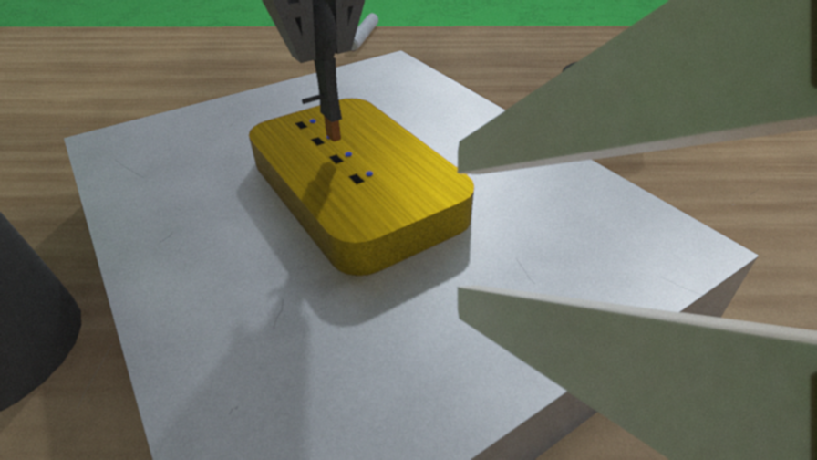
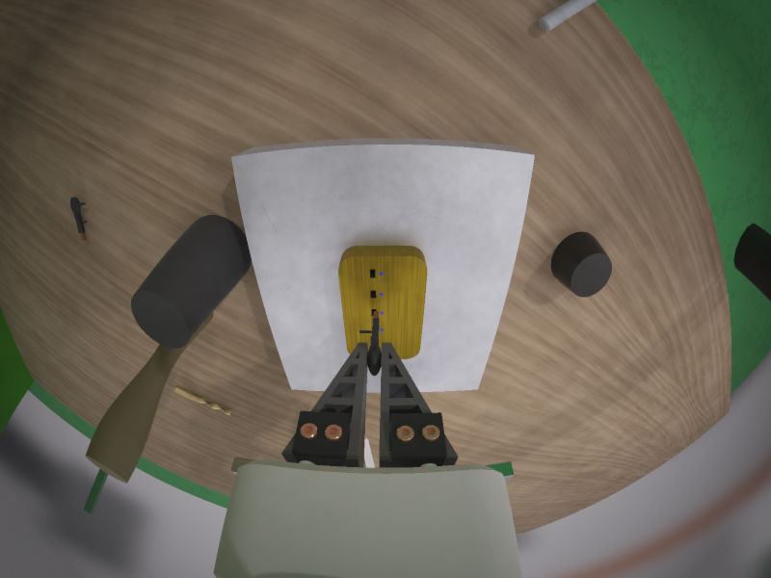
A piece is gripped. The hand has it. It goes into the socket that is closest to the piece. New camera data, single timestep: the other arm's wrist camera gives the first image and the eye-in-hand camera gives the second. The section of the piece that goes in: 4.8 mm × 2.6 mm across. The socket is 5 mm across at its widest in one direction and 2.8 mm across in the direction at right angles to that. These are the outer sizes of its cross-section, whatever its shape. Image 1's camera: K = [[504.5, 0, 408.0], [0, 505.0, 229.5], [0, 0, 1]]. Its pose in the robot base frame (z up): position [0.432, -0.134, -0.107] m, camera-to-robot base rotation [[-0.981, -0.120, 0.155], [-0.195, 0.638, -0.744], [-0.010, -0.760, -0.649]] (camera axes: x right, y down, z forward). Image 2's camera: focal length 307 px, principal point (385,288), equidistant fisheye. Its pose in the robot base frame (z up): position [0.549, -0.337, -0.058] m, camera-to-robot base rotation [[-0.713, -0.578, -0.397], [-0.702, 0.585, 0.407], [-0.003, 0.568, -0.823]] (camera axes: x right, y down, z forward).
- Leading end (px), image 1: (333,137)
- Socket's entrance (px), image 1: (336,159)
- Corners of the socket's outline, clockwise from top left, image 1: (328,156), (336,154), (344,161), (335,164)
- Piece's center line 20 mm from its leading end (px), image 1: (326,73)
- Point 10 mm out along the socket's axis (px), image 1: (332,129)
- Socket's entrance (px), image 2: (374,312)
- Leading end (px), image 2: (376,314)
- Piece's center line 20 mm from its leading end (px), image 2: (375,340)
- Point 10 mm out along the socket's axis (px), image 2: (373,324)
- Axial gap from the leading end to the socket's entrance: 0.5 cm
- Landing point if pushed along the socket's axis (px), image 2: (376,308)
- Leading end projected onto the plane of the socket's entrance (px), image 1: (335,152)

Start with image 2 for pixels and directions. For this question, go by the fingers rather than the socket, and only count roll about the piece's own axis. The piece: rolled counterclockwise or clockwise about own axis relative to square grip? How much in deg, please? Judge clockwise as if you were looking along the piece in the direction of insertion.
0°

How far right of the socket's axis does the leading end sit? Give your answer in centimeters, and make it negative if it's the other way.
0.1

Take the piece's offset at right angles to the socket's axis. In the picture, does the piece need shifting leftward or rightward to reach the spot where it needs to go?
It needs shifting leftward.

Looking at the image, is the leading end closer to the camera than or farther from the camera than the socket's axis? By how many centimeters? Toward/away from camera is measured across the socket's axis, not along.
0.3 cm closer

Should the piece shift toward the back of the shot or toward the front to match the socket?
Toward the back
